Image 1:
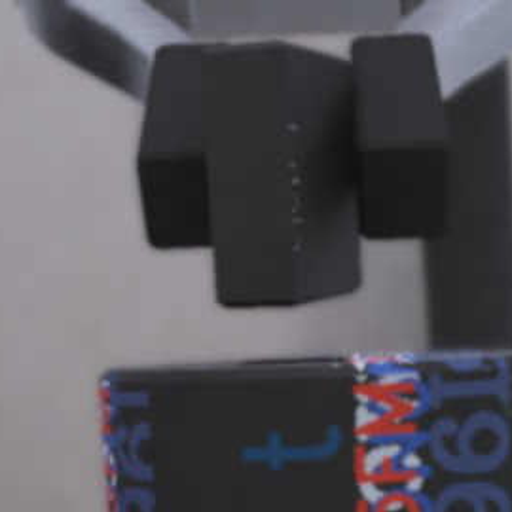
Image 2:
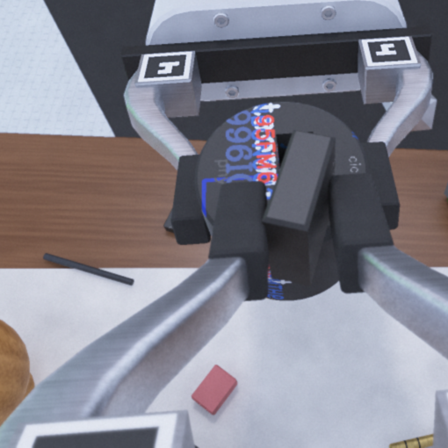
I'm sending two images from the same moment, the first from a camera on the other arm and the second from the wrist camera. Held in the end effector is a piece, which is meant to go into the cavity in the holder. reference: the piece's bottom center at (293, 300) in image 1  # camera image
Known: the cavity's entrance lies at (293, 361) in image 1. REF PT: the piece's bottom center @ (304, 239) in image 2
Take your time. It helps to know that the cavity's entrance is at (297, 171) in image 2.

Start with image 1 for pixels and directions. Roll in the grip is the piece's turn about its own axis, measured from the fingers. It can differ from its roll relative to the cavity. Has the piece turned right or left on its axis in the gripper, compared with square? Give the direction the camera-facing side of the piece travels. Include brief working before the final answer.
Across its bottom, its midline runs from (262, 301) to (324, 300)
Square in the fingers, that would run from (260, 302) to (326, 299)
So it's rolled about 18° left
Final answer: left
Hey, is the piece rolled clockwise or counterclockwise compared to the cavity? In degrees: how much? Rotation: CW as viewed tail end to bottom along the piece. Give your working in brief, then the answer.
Across its bottom, its midline runs from (262, 301) to (324, 300)
Matched to the cavity, that would run from (260, 302) to (326, 299)
So it's rolled about 18° clockwise
Final answer: clockwise, 18°
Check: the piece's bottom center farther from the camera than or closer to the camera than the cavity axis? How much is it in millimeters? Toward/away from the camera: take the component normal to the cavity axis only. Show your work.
Image 1: bottom at (293, 300), cavity at (293, 361)
Image 2: bottom at (304, 239), cavity at (297, 171)
Let g be the gap along the axis, d the offset away from image 1's camera, and s the offset to the right in image 1
s ≈ 0.2 mm
In image 1 it looks 5.6 mm out along the axis: 1.0 g + 0.02 d = 5.6
In image 2 it looks -13.4 mm out along the axis: 0.5 g - 0.86 d - 0.03 s = -13.4
Solving: g = 5.2 mm, d = 18.6 mm
Final answer: farther, 18.6 mm
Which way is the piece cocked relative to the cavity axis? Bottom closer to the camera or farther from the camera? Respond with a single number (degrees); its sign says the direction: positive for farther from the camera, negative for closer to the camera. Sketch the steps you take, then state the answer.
Bottom at (293, 300)
20 mm back along its center line: (283, 75)
If it were straight, that would be at (283, 78)
The difference has a component of 3.6 px closer to the camera
At about 2.08 px/mm, that's 3.6 / 2.08 = 1.7 mm
Its tail end leans asin(1.7 / 20) = 5° that way, so its bottom points farther from the camera
Final answer: 5
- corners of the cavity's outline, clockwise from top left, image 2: (275, 134), (312, 131), (320, 211), (280, 214)
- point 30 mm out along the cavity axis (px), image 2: (291, 85)
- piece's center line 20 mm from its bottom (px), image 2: (300, 182)
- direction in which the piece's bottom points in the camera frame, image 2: [0.03, 0.56, 0.83]
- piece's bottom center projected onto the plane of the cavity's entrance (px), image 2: (304, 249)
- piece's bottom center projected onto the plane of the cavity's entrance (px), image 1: (296, 357)
